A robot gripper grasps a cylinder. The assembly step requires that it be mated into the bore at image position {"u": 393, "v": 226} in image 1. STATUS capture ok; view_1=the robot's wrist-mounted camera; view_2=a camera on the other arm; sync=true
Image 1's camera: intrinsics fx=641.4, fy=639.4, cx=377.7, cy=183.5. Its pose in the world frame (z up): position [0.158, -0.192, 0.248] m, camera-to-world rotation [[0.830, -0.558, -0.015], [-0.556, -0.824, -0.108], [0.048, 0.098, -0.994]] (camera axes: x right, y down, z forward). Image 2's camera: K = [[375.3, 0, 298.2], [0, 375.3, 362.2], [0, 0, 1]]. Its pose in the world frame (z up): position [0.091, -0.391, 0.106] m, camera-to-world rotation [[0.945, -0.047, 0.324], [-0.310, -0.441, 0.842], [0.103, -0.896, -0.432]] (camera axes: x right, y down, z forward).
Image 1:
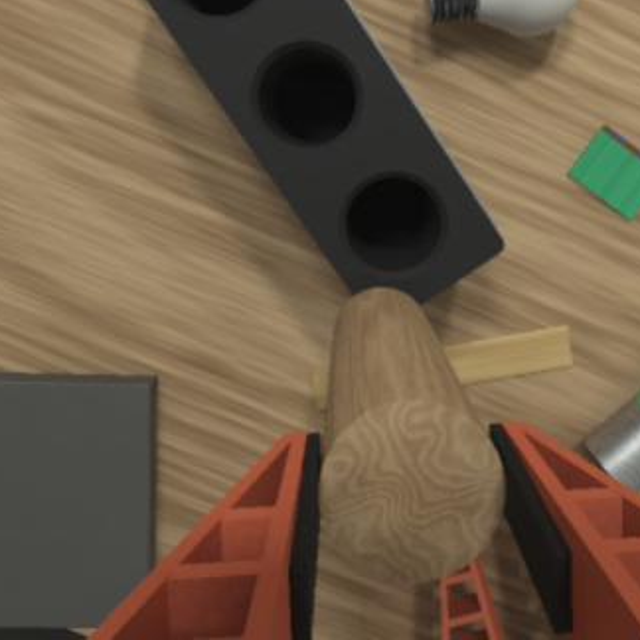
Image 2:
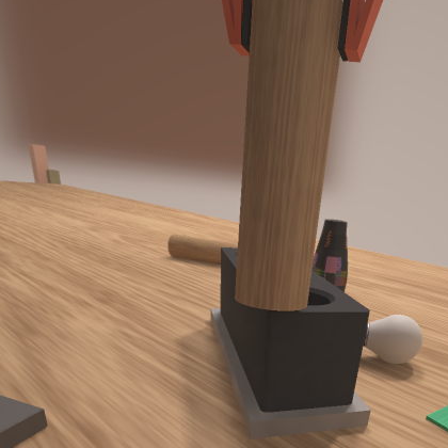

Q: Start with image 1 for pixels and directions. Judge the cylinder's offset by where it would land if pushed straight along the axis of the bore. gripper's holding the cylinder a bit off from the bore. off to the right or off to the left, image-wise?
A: to the left
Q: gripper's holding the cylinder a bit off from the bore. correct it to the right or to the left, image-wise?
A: to the right
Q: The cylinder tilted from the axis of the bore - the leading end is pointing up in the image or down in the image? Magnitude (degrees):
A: 4.2° down
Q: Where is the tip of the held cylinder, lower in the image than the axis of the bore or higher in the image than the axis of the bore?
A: Lower
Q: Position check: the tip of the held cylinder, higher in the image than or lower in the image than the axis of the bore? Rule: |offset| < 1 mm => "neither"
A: Lower
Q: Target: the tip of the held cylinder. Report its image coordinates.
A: (381, 335)
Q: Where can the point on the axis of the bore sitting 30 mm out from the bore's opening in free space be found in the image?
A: (402, 245)
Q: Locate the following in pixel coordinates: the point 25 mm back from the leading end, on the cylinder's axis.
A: (386, 360)
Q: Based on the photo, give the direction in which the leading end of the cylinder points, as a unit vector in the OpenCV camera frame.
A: [-0.05, -0.02, 1.00]
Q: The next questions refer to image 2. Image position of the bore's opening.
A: (300, 294)
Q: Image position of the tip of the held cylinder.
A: (271, 301)
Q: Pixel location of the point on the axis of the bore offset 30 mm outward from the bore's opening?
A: (308, 228)
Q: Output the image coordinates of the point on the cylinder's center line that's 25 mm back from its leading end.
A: (277, 235)
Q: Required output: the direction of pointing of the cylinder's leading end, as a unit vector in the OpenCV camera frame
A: [-0.12, 0.92, 0.37]
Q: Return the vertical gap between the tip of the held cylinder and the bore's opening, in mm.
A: 4
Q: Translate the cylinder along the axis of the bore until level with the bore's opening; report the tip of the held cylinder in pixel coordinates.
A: (270, 311)
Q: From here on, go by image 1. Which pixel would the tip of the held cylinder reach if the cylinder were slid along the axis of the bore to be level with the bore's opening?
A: (380, 330)
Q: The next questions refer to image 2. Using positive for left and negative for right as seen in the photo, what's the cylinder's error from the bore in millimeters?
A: +13 mm
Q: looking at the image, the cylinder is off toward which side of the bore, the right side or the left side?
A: the left side
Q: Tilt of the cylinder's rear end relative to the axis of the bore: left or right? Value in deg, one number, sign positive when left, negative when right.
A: -1.1
